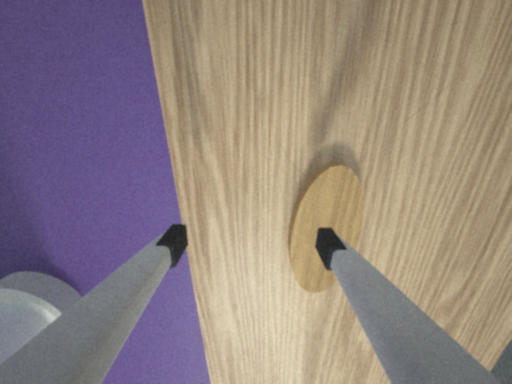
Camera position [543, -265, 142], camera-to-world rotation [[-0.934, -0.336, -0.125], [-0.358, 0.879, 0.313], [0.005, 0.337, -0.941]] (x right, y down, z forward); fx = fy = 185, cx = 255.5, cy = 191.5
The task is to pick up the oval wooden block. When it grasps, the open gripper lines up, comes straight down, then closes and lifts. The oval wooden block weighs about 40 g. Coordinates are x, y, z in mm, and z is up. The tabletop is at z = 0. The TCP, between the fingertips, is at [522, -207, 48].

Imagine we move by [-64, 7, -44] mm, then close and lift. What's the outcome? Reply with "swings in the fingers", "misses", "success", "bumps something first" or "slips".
success
